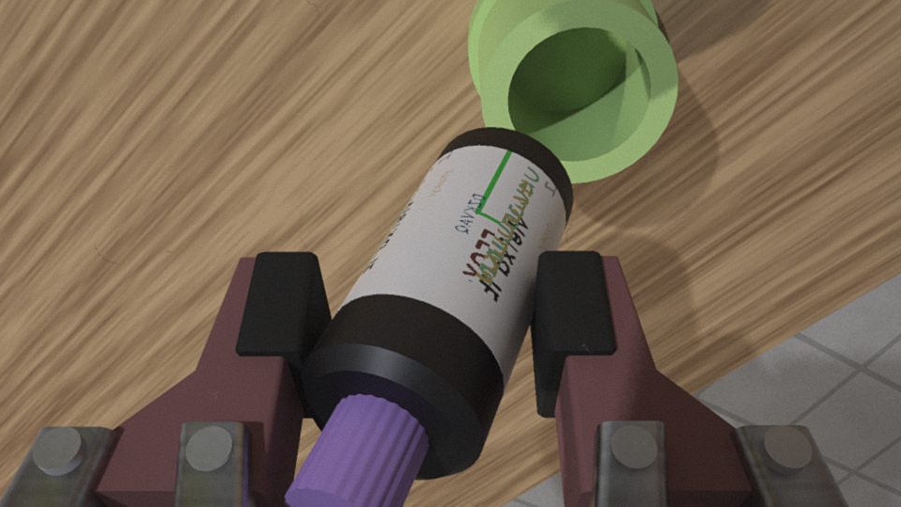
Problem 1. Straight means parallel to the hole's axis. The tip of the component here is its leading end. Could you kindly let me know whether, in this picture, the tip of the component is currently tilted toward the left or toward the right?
The tip is tilted toward the right.
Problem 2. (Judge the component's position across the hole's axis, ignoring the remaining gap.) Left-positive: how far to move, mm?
-15 mm
